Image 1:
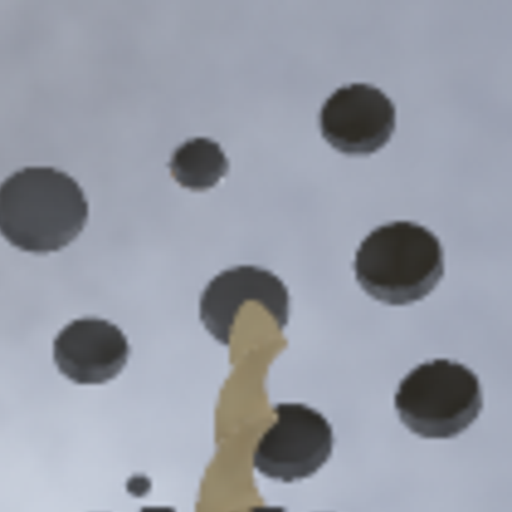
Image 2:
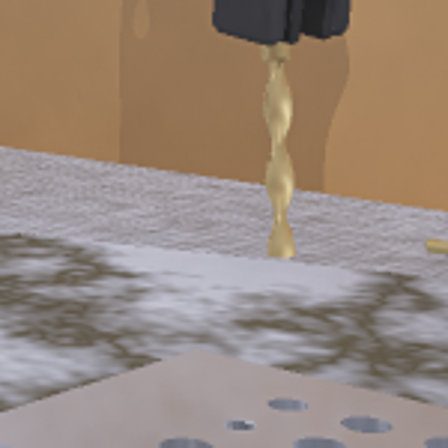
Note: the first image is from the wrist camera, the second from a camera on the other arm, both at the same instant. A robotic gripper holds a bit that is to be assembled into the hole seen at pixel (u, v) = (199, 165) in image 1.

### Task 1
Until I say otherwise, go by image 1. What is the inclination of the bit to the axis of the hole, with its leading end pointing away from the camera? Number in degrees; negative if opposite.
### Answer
2

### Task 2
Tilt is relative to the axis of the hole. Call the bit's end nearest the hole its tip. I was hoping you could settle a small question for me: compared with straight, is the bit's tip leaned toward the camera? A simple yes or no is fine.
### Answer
No

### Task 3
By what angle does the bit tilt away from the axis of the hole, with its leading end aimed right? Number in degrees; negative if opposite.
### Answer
6

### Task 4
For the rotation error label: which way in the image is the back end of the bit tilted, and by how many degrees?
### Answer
Left, 6°

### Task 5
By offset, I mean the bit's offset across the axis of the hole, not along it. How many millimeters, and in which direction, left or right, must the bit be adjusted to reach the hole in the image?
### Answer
5.7 mm, left

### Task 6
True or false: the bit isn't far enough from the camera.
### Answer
False
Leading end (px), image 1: (262, 322)
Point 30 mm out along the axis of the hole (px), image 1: (194, 309)
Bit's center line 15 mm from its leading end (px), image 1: (247, 411)
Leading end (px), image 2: (281, 256)
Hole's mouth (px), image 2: (239, 424)
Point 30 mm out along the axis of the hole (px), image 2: (250, 257)
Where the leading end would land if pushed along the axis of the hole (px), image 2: (269, 422)
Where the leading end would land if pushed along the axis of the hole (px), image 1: (256, 177)

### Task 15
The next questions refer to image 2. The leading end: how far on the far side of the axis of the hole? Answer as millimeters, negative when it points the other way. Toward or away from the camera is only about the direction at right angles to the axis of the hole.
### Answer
2.8

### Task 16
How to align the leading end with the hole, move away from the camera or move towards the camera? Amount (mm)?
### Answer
2.8 mm towards
